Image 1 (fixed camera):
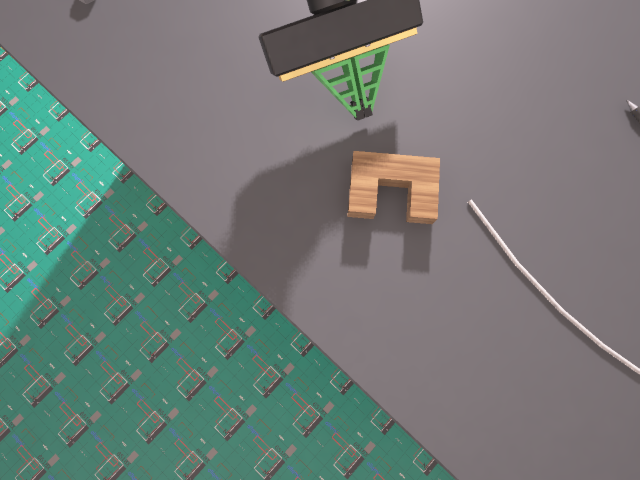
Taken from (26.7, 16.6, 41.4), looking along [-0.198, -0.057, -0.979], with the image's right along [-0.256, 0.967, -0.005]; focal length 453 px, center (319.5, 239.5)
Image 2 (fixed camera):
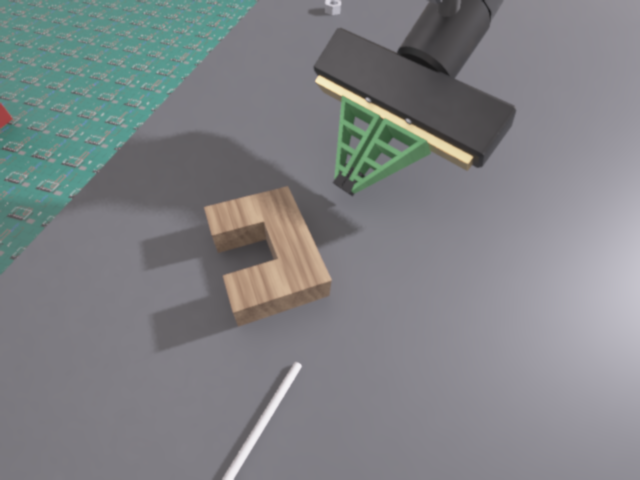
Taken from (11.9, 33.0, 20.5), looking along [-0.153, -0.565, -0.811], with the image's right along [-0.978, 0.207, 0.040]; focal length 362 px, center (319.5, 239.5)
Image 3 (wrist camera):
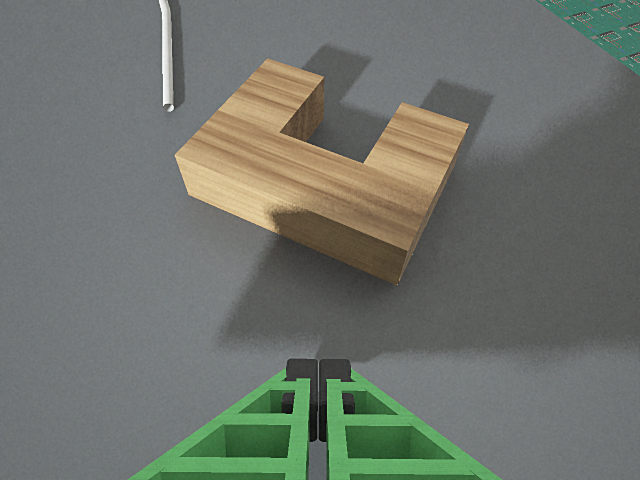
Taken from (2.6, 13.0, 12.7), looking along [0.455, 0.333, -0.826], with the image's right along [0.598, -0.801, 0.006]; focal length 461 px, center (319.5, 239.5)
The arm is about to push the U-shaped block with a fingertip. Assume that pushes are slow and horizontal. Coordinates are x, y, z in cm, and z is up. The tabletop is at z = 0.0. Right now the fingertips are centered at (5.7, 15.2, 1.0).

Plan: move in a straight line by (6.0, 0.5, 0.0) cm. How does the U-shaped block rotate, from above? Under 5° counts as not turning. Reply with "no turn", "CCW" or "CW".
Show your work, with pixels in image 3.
The push goes from (318, 376) to (418, 216).
In image 3, it goes mostly up.
The center of mass is at (321, 166).
The push's line passes right of the center of mass.
Pushing up, right of the center of mass, turns it counterclockwise.
Answer: CCW

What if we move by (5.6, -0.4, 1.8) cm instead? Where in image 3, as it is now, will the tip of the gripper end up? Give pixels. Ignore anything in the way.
(452, 204)
